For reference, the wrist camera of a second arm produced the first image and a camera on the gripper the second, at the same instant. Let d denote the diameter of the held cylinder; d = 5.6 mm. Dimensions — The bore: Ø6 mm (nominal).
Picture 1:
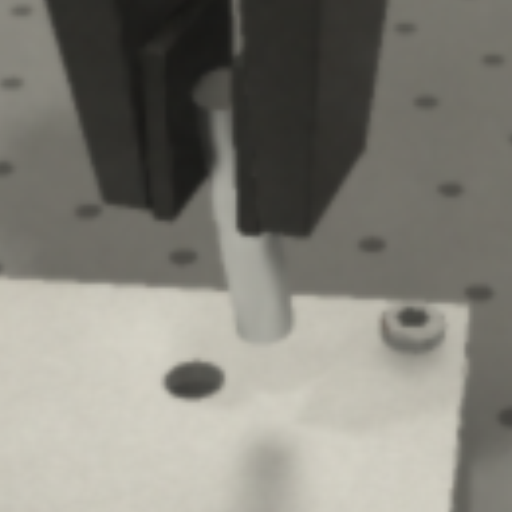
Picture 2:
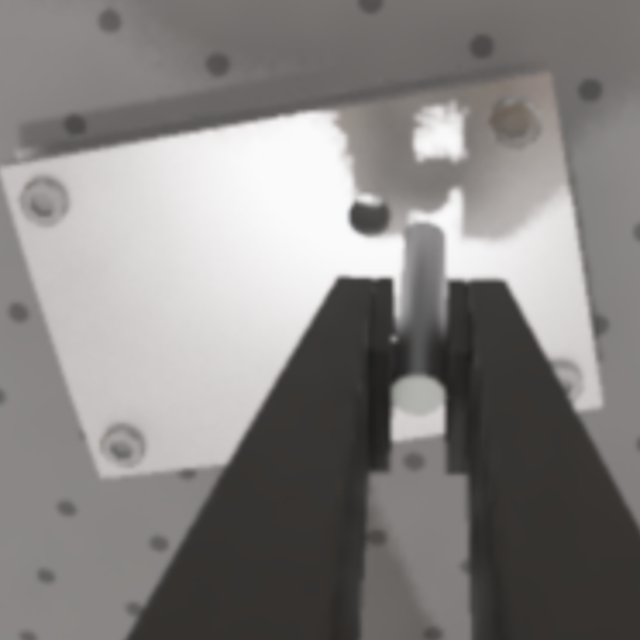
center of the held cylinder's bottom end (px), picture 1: [265, 323]
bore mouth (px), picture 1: [194, 380]
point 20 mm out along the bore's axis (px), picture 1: [183, 209]
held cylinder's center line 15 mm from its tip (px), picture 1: [245, 209]
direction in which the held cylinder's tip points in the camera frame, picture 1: [0.04, 0.74, 0.67]
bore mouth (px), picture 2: [368, 217]
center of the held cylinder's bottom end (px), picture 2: [425, 238]
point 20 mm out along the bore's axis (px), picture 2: [359, 282]
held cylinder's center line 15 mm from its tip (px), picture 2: [421, 313]
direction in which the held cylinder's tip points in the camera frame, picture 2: [-0.02, -0.46, 0.89]
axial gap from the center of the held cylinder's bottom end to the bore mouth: 8.1 mm
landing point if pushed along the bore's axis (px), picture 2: [425, 213]
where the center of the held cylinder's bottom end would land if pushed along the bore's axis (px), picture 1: [267, 390]

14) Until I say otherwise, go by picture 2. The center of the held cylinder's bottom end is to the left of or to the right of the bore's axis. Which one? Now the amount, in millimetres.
7.4 mm right

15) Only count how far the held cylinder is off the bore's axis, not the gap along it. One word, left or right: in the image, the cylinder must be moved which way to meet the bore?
left

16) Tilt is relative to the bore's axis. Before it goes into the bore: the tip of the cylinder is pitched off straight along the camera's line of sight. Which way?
Toward the lens

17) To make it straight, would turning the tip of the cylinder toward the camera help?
No

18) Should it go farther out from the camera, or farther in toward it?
Farther out from the camera, 1.1 mm.

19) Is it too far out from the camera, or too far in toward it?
Too far in toward the camera, 1.1 mm.

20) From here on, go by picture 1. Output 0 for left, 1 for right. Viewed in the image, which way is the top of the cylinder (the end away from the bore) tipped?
0

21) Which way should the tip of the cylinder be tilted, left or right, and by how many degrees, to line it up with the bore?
Left, 5 degrees
